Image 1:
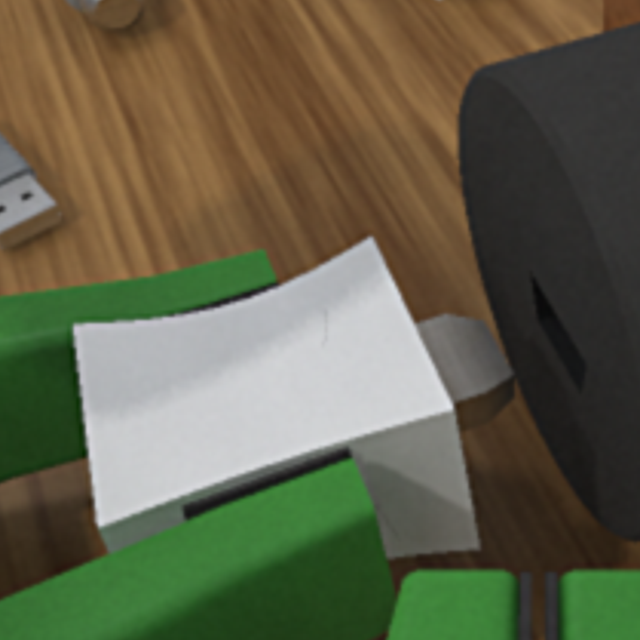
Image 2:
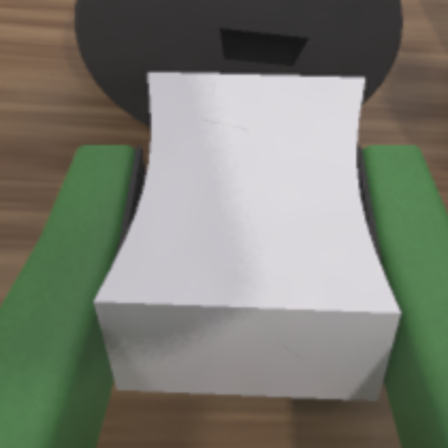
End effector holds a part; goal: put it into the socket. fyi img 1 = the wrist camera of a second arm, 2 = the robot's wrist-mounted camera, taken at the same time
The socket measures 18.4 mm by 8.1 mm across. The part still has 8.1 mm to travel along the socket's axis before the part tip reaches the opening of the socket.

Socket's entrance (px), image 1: (558, 336)
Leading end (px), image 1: (500, 360)
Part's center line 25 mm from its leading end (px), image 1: (320, 419)
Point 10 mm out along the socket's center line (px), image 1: (489, 360)
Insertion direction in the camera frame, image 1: [0.92, -0.30, 0.26]
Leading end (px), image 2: (257, 81)
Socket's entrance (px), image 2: (261, 48)
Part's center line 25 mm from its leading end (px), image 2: (252, 188)
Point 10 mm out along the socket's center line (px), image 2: (262, 82)
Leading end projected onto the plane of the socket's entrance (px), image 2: (256, 54)
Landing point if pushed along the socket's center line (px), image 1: (556, 341)
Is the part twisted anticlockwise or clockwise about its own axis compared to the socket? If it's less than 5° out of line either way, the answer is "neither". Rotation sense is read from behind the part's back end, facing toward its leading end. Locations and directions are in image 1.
Anticlockwise
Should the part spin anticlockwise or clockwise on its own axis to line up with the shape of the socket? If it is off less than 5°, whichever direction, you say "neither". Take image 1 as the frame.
Clockwise
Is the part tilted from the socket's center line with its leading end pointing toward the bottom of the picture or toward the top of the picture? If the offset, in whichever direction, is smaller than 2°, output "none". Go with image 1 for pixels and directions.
none
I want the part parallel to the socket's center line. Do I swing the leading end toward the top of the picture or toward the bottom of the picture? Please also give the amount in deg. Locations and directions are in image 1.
1° up
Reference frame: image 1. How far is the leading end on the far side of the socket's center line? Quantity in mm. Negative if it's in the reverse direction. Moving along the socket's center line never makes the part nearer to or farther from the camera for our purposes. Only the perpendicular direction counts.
2
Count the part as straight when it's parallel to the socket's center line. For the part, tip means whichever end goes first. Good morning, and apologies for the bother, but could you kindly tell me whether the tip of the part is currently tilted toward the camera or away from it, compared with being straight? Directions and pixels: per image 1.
Toward
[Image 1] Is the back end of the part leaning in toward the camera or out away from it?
away
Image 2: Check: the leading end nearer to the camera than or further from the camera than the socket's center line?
Further
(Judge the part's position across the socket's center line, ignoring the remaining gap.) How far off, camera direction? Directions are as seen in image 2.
2 mm too far from the camera.
